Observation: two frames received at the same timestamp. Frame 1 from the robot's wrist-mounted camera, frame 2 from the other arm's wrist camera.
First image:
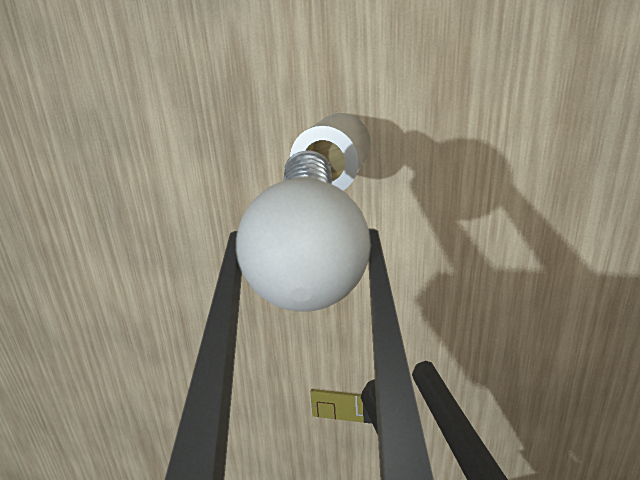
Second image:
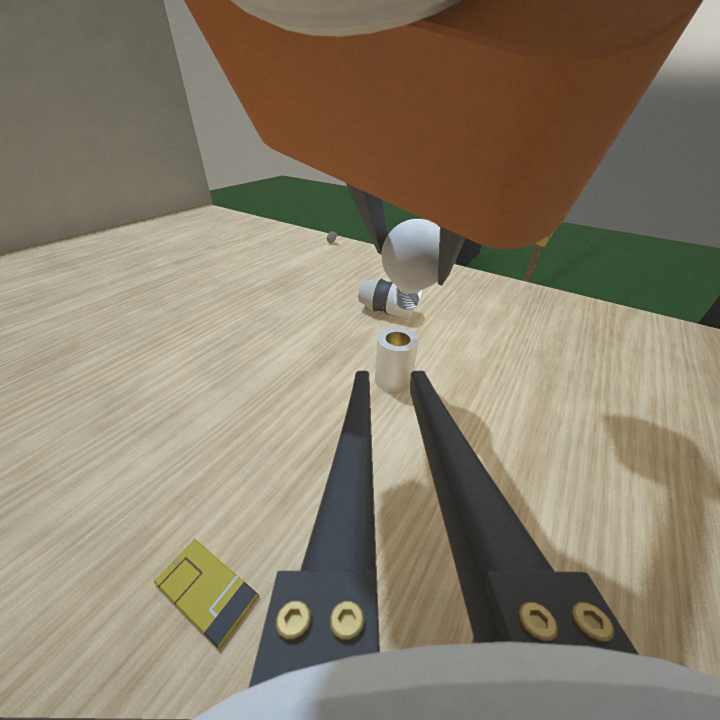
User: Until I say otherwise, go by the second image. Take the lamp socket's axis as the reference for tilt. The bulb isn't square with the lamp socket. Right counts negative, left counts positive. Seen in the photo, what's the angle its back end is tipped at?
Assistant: -3°
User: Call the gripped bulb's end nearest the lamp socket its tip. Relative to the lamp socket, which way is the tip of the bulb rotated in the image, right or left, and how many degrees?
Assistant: Left, 3 degrees
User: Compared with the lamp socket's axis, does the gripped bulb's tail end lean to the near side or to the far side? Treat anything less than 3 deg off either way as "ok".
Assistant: near side
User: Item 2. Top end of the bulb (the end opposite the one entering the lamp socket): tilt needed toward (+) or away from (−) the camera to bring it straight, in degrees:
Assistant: -22°
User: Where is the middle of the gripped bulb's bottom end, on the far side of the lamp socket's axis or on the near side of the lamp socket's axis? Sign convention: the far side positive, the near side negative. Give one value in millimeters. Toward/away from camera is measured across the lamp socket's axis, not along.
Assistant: 3.2
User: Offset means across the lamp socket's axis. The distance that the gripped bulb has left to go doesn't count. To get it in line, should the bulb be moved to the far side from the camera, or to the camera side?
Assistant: To the camera side, 3.2 mm.
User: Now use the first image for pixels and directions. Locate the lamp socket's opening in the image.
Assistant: (323, 161)
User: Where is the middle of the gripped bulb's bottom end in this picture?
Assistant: (308, 170)
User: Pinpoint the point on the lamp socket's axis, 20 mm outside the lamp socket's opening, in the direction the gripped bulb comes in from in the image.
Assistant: (312, 174)
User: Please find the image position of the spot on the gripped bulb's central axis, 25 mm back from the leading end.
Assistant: (305, 214)
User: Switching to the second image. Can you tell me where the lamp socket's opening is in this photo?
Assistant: (398, 338)
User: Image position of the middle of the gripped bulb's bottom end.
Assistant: (406, 300)
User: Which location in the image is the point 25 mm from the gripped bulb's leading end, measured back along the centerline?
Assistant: (411, 273)
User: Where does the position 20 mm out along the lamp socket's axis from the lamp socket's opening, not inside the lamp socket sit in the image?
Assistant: (400, 314)
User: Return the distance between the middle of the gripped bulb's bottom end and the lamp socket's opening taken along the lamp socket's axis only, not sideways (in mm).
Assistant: 29.4
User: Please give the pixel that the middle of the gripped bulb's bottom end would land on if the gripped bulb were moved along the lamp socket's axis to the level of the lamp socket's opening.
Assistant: (401, 336)
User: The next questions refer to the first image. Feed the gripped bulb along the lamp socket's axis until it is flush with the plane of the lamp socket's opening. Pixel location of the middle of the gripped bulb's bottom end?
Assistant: (325, 152)
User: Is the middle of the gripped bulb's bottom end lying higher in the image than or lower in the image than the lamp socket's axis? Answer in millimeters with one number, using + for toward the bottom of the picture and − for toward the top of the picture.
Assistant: -4.0
